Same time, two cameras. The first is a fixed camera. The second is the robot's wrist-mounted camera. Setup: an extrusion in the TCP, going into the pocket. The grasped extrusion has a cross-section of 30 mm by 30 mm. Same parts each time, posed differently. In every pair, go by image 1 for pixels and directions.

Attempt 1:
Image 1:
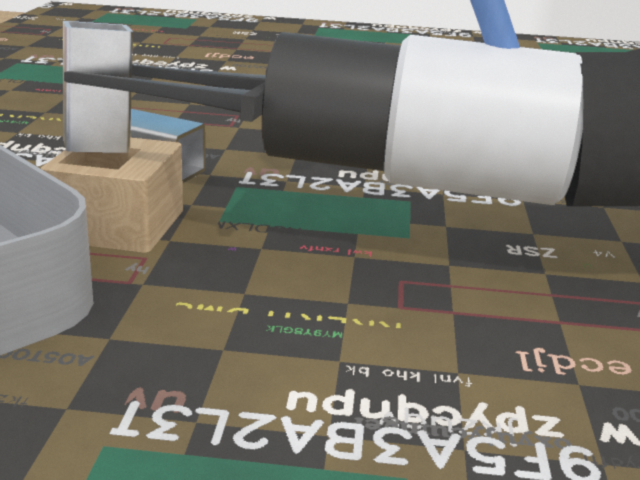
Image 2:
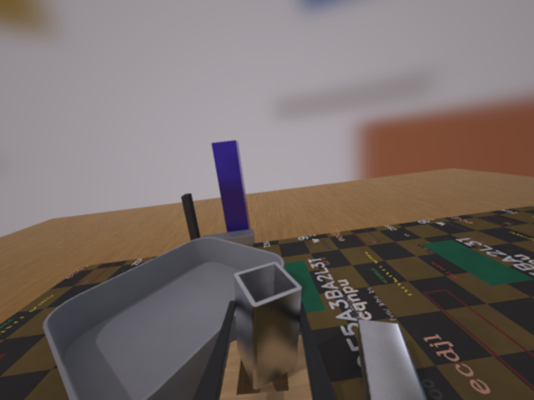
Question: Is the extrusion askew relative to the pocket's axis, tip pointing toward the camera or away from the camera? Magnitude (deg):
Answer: 6° toward
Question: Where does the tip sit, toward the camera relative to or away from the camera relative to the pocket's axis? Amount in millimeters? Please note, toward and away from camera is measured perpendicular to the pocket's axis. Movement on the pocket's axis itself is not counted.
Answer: 3 mm away
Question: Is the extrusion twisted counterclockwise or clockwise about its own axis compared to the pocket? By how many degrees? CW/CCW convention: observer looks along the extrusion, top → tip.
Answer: 28° counterclockwise
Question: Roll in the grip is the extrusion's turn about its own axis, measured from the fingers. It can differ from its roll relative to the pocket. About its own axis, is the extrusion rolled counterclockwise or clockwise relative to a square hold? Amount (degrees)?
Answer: 28° counterclockwise
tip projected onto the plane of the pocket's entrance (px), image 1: [96, 153]
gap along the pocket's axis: 5 mm

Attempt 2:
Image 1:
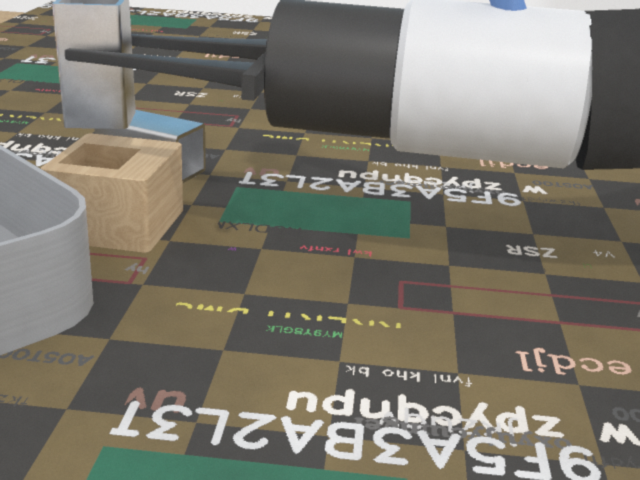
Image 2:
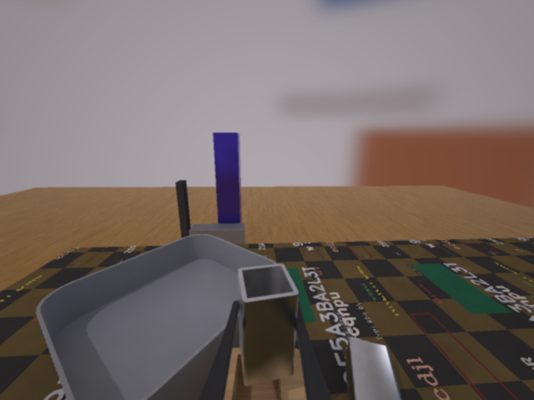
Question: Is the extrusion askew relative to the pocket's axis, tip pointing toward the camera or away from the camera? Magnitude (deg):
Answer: 1° toward
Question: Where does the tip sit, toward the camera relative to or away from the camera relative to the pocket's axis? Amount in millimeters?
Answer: 4 mm away
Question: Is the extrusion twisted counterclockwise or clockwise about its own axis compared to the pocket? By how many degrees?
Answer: 13° counterclockwise
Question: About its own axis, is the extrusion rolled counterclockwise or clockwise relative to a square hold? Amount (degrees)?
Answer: 13° counterclockwise
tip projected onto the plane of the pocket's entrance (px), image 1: [103, 152]
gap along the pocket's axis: 17 mm
